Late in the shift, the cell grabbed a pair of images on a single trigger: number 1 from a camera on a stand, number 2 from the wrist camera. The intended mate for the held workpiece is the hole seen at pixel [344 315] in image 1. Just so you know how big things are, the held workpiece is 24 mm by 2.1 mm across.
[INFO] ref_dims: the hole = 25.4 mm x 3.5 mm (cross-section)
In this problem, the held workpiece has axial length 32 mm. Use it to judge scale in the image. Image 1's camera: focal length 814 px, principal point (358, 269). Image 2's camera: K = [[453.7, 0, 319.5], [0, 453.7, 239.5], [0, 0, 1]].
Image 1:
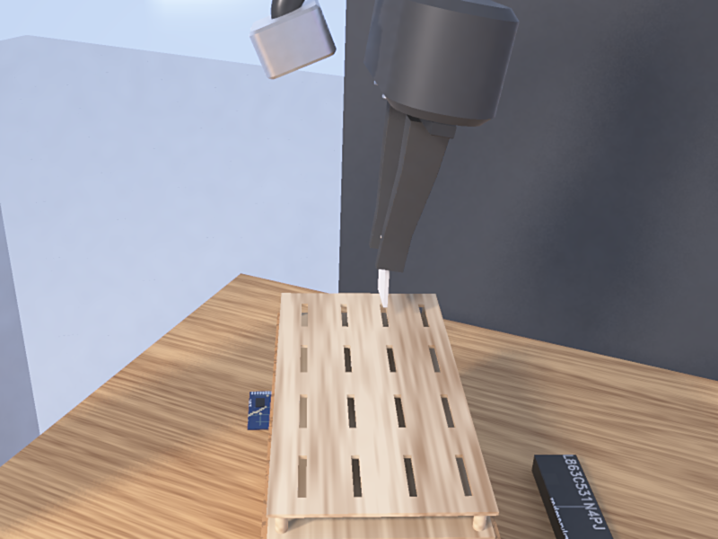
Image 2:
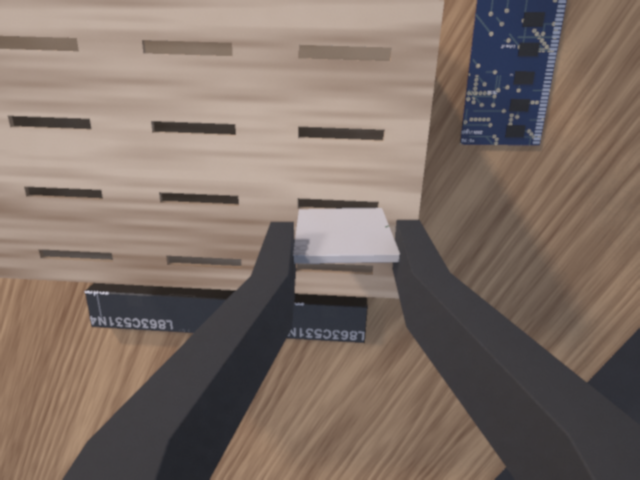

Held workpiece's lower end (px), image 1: (382, 298)
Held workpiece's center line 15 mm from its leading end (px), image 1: (383, 273)
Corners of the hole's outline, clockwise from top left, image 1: (340, 303), (346, 303), (348, 326), (342, 326)
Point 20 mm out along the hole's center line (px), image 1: (345, 282)
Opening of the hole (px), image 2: (341, 134)
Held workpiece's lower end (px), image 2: (340, 211)
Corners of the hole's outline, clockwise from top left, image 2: (298, 126), (384, 129), (383, 141), (297, 138)
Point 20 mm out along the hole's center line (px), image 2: (340, 147)
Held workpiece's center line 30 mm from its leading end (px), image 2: (345, 255)
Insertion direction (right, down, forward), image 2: [0.05, -0.38, 0.92]
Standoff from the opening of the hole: 10.3 mm
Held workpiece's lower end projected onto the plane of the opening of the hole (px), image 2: (340, 201)
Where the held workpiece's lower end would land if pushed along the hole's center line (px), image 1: (381, 314)
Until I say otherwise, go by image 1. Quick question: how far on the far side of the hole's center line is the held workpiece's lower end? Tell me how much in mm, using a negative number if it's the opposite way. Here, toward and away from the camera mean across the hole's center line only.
2.5
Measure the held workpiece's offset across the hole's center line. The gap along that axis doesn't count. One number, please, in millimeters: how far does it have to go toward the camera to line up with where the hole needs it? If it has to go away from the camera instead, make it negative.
+2.5 mm
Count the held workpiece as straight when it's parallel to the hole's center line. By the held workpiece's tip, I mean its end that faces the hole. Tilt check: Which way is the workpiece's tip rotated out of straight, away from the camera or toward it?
The tip is rotated 3° toward the camera.
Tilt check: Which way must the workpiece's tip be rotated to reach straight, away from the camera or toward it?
The tip must be rotated 3° away from the camera.
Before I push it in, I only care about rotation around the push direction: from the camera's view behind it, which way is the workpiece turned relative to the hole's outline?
Counterclockwise
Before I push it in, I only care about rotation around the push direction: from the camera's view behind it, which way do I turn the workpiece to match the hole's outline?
Clockwise
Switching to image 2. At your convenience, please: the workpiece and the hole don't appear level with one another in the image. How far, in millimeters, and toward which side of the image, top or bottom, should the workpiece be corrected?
Toward the top, 20.6 mm
